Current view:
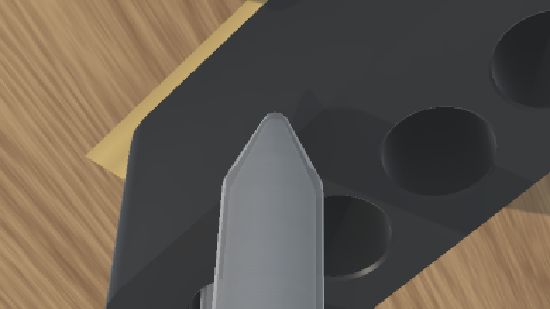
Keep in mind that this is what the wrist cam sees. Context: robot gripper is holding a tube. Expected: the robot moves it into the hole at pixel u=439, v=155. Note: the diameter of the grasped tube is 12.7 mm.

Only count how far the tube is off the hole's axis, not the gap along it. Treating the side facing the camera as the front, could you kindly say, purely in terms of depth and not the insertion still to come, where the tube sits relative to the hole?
In front of it

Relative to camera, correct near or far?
Far

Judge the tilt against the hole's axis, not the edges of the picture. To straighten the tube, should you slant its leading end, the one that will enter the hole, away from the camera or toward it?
away

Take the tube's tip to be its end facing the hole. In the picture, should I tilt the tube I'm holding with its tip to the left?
Yes

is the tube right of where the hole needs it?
no

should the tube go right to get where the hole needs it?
yes
